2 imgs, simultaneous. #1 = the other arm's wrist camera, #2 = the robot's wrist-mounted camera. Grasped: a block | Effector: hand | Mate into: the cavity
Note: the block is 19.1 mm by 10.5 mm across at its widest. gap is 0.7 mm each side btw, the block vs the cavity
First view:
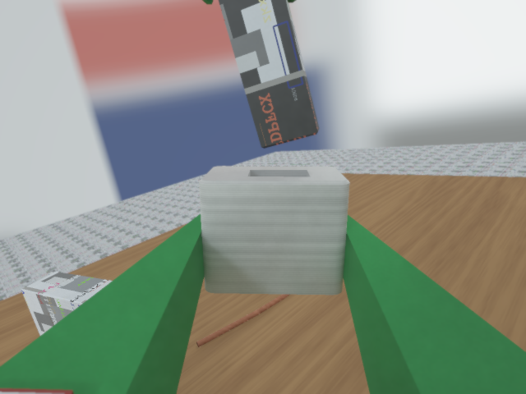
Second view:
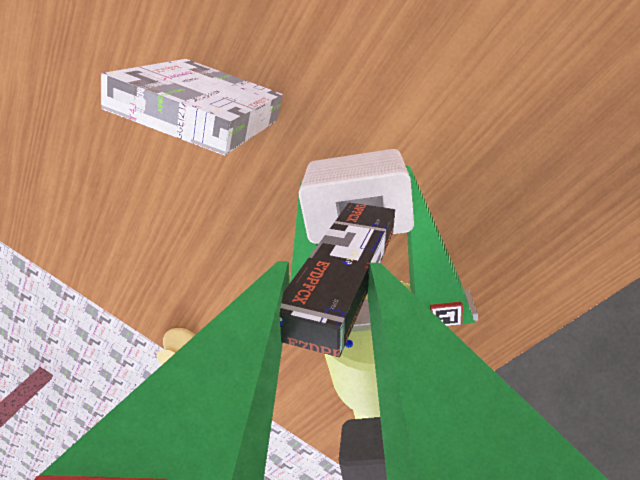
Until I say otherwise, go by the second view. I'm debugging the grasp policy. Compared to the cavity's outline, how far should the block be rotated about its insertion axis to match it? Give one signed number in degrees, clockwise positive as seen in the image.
-10°
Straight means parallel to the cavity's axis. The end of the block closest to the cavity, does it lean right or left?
It leans right.
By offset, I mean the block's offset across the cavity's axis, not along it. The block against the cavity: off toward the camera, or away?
toward the camera
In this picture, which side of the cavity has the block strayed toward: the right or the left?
It has strayed toward the right.
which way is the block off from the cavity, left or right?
right
